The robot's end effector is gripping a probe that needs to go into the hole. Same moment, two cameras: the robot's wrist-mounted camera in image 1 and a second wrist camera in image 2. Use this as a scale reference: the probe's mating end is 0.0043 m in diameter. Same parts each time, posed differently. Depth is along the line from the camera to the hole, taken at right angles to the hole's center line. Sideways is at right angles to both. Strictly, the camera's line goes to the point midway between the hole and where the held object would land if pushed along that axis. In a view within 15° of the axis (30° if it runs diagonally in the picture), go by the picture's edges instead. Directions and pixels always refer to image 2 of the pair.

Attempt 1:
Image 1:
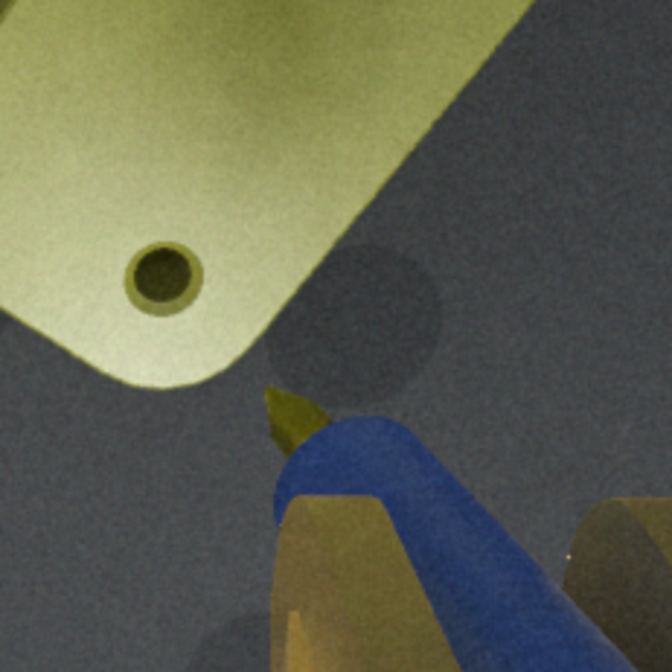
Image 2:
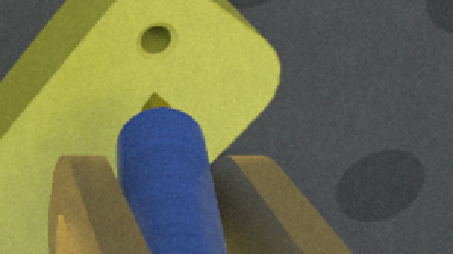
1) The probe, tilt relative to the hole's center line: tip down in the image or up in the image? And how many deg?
0°
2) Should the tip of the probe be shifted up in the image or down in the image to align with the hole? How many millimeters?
0.4 mm down

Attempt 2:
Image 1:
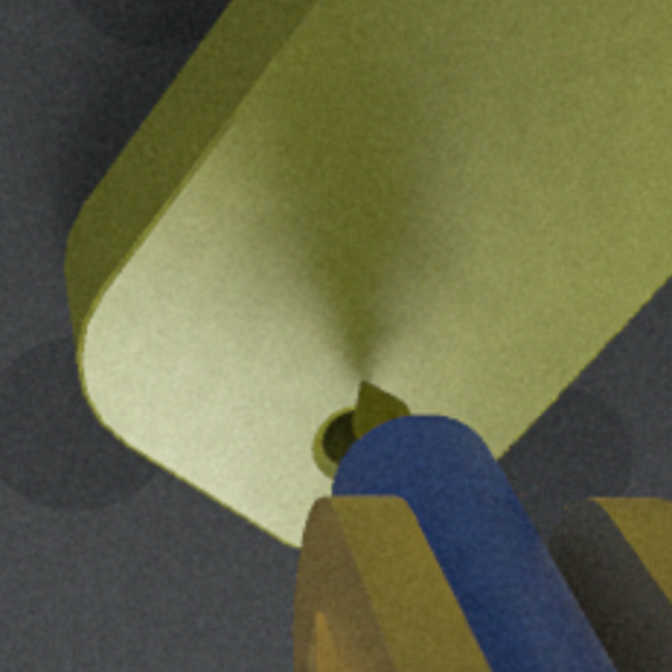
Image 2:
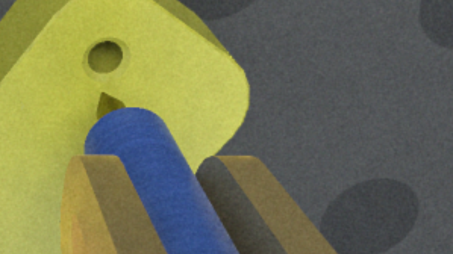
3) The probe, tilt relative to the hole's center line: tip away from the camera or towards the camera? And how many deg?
0°
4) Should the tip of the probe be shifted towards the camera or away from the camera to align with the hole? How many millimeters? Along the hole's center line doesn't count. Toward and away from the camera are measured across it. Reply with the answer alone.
4.6 mm towards

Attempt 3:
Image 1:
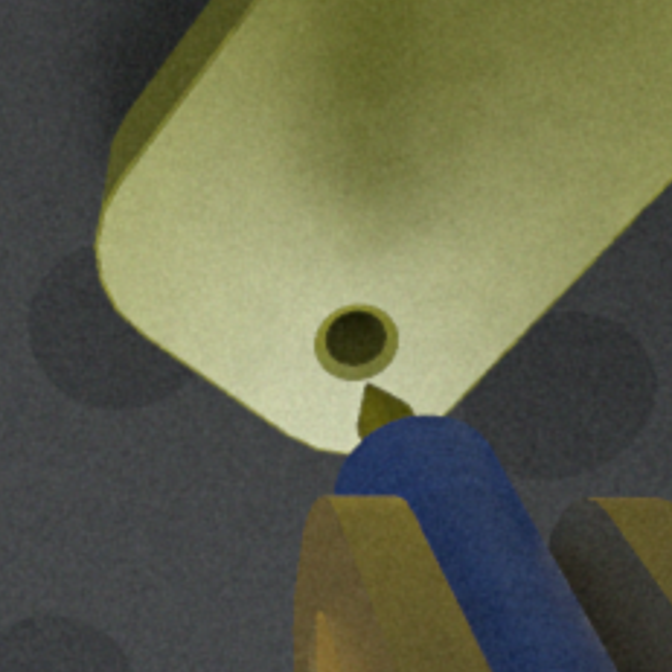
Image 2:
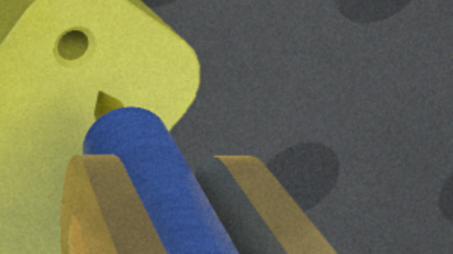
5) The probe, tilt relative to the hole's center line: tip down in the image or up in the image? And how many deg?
0°
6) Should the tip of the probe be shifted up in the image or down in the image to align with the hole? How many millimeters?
2.0 mm up

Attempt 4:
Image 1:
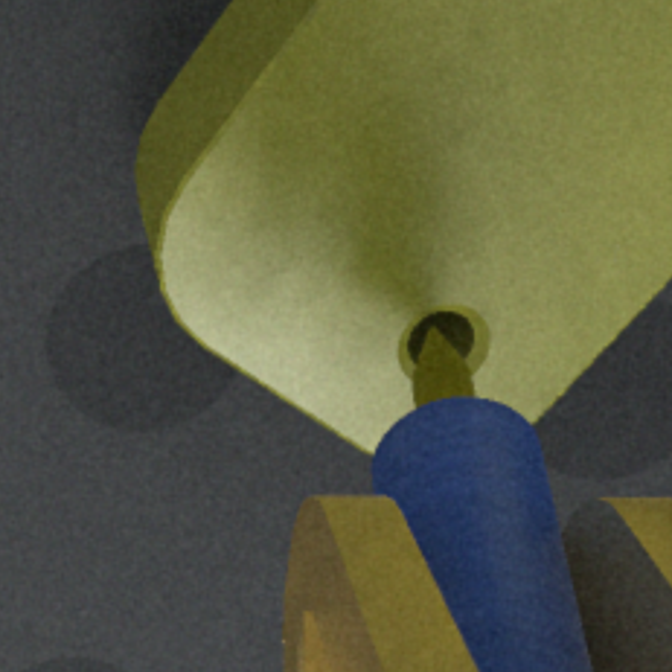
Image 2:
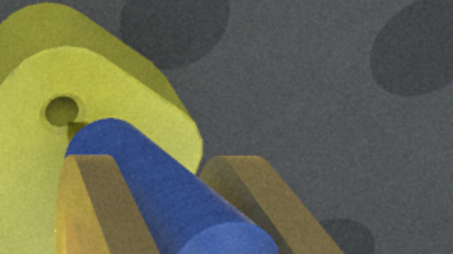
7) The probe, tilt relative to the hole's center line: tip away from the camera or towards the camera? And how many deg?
7° away
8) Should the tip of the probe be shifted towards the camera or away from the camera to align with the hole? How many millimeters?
1.7 mm towards

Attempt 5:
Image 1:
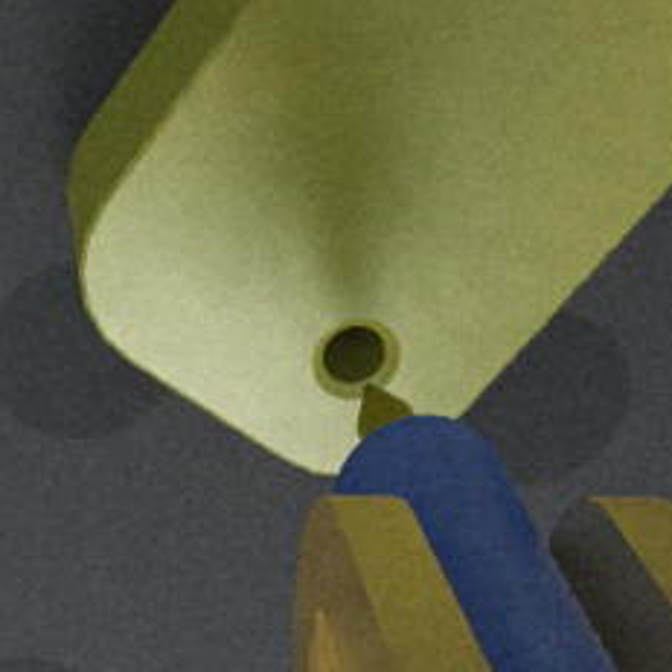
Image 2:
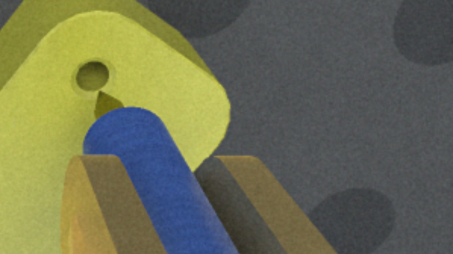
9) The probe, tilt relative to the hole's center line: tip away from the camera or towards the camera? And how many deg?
0°
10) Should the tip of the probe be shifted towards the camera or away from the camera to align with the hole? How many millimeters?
0.0 mm
